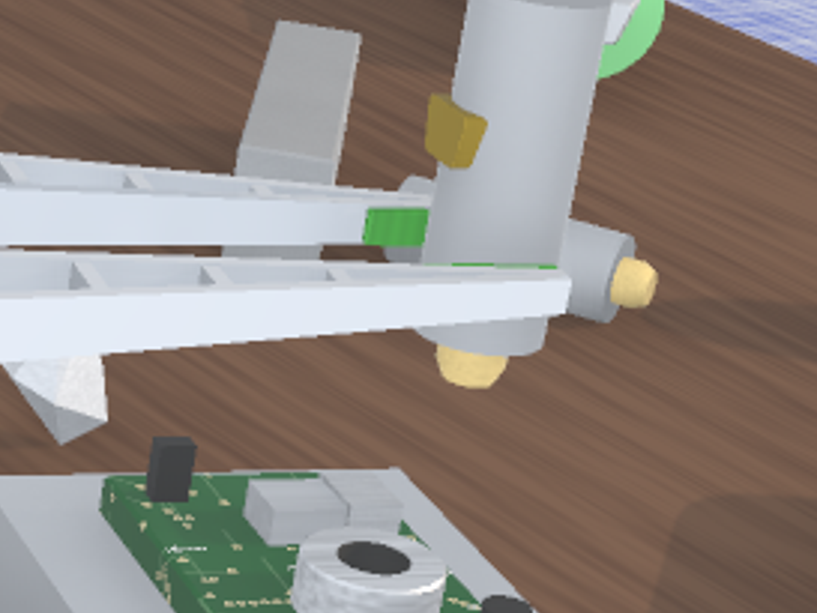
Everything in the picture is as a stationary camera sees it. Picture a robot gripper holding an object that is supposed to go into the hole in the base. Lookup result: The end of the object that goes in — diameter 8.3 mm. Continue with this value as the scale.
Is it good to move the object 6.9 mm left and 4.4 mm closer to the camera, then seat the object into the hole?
Yes. It's already straight, so go ahead.
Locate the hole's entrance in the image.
(373, 558)
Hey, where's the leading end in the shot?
(467, 378)
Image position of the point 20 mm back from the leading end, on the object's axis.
(498, 217)
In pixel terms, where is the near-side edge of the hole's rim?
(370, 572)
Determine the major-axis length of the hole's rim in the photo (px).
73
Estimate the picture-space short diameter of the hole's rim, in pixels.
30
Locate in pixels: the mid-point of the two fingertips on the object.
(525, 256)
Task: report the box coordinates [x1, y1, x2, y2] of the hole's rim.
[337, 541, 410, 574]
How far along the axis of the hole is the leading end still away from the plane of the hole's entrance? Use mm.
23.2 mm
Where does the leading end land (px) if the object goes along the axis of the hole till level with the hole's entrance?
(432, 554)
